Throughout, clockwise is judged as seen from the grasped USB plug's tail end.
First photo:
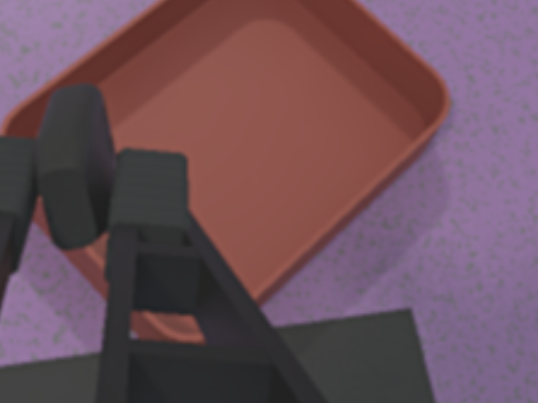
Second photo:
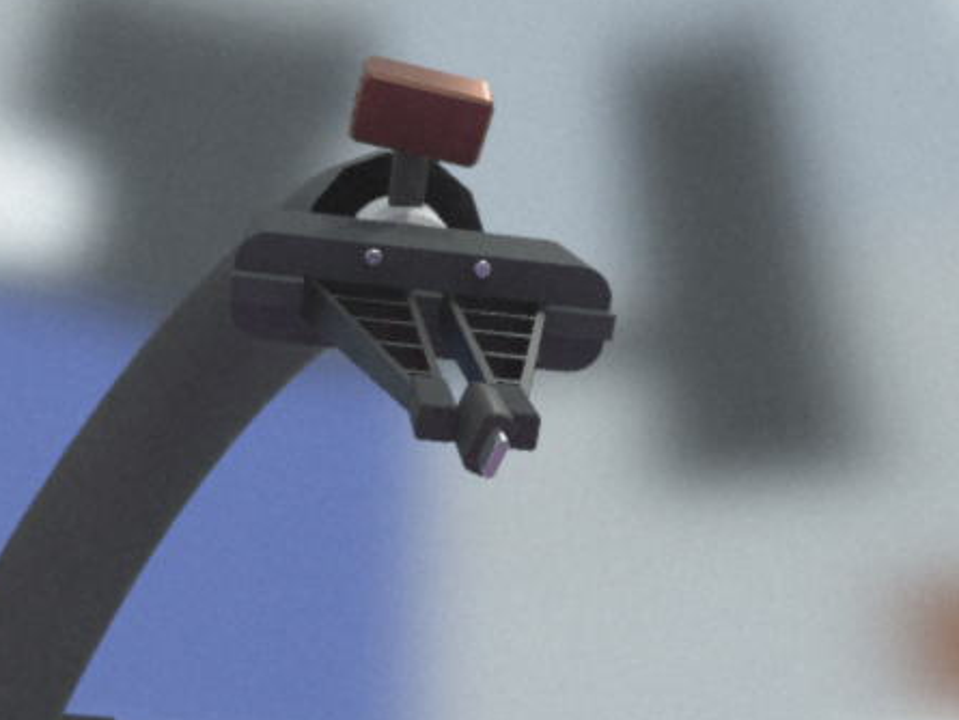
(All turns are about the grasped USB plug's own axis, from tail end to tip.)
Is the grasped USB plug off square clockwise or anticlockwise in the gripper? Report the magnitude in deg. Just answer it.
Anticlockwise, 17°
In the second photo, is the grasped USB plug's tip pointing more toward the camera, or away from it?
Toward
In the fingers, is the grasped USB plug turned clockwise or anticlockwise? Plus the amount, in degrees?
Anticlockwise, 17°
